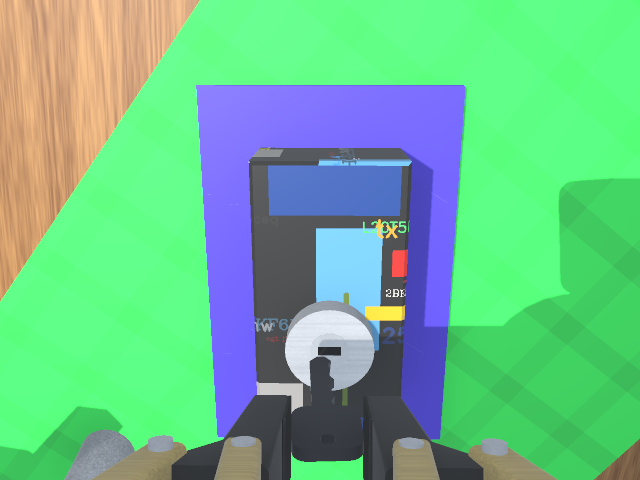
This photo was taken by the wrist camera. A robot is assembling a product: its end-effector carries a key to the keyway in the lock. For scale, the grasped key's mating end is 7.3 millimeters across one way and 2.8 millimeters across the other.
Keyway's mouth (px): (329, 351)
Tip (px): (320, 360)
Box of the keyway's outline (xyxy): [318, 346, 341, 355]
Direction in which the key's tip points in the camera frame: [-0.04, -0.29, 0.96]
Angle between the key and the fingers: 18.1 degrees
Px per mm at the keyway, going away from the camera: 2.7
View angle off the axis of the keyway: 28.0 degrees
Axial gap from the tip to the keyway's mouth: 6.4 mm
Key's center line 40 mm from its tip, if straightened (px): (318, 435)
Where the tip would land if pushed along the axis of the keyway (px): (320, 350)

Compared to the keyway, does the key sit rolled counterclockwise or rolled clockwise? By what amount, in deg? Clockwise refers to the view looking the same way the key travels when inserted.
0.0 degrees

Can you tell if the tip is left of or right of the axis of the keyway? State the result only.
Left

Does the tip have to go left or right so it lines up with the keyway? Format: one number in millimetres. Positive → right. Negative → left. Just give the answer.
+3.0

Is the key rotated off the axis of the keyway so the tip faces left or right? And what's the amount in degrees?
Left, 3.2 degrees

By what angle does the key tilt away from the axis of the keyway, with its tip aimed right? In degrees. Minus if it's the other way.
-3.2

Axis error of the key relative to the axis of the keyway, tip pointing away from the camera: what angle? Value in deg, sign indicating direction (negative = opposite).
+0.1
